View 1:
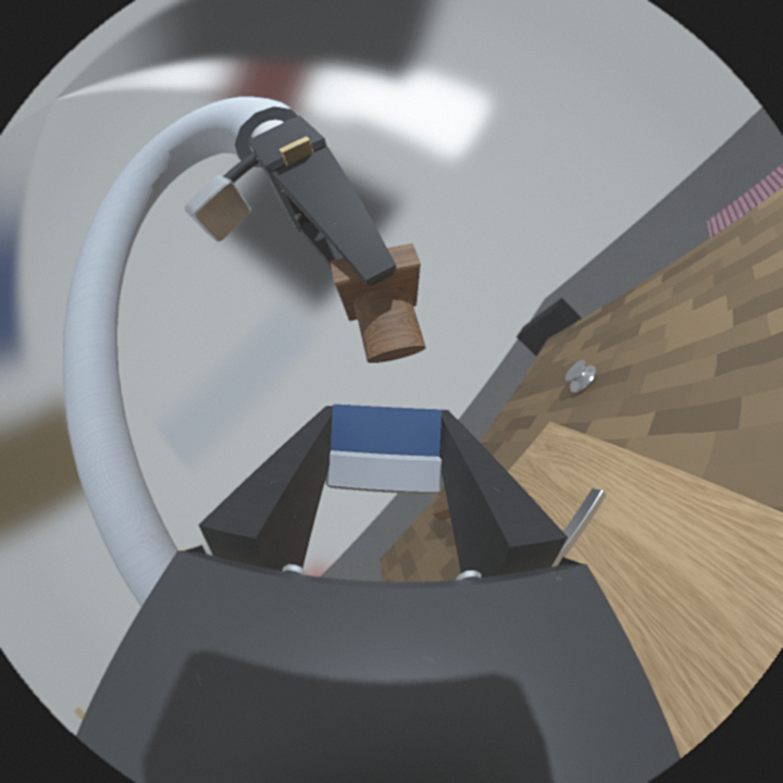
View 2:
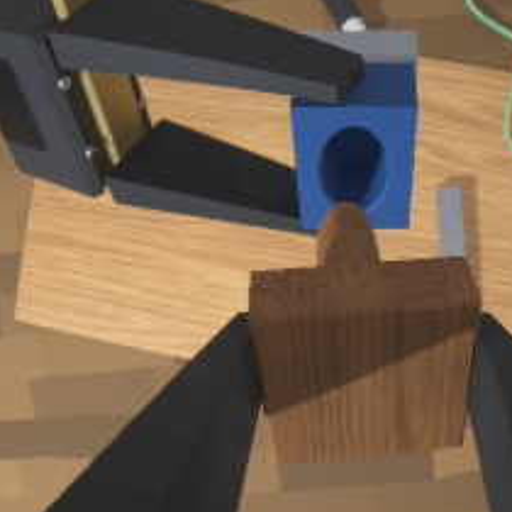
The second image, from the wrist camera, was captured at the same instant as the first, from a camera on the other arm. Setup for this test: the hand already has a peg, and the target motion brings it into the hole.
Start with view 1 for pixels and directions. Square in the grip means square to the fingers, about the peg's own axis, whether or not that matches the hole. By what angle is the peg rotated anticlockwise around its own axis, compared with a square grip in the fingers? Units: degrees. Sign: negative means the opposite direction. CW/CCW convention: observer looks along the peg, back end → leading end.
1
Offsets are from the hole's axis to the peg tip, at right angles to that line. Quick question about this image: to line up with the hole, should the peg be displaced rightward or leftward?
It should be displaced leftward.
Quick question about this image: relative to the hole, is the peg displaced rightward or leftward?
It's displaced rightward.
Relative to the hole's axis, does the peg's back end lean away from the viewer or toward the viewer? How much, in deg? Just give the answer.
Away, 7°
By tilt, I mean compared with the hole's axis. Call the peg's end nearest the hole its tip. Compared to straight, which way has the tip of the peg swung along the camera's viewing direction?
Toward the camera
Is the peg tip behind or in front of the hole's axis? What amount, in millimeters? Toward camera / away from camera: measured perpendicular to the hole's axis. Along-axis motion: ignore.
In front, 2.2 mm
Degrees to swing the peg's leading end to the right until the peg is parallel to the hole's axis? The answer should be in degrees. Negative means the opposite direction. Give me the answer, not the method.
-17
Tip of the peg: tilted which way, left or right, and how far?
17° to the right
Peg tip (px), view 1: [396, 354]
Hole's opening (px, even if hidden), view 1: [388, 408]
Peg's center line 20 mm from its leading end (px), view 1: [388, 322]
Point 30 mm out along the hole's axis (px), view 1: [391, 353]
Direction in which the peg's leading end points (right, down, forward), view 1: [0.24, 0.95, -0.21]
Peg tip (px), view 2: [346, 252]
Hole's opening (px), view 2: [354, 173]
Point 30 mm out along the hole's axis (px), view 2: [353, 247]
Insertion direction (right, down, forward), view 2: [0.00, -0.79, 0.62]
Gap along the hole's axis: 29.3 mm
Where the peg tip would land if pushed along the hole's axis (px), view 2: [348, 180]
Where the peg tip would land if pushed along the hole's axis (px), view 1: [394, 408]
